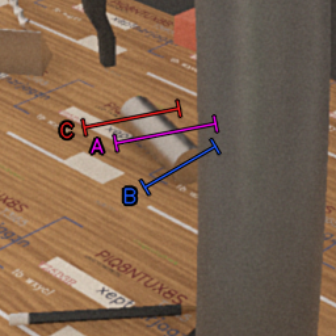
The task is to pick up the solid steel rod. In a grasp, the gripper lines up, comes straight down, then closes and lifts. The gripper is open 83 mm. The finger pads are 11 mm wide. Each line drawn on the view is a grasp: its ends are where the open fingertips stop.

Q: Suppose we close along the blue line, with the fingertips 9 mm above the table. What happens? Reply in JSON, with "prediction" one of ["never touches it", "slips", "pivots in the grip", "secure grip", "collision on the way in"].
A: {"prediction": "pivots in the grip"}
